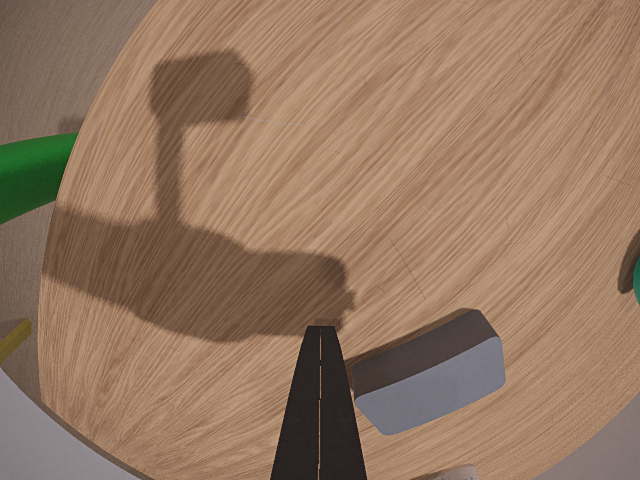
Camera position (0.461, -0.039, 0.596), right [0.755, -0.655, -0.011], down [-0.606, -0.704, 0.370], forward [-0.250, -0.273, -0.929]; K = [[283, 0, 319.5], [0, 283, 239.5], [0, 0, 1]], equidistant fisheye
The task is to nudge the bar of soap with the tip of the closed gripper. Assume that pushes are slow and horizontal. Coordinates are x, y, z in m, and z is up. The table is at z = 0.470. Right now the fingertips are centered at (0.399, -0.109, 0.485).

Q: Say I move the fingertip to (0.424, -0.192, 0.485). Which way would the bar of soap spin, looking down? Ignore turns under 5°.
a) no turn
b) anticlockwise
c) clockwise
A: a

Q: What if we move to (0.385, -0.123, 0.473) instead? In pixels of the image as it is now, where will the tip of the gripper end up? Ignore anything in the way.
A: (318, 343)

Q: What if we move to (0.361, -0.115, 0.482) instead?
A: (278, 365)

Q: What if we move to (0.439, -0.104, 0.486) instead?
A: (380, 281)

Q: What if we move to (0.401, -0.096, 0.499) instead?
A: (304, 332)

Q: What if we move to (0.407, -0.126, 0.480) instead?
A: (352, 336)
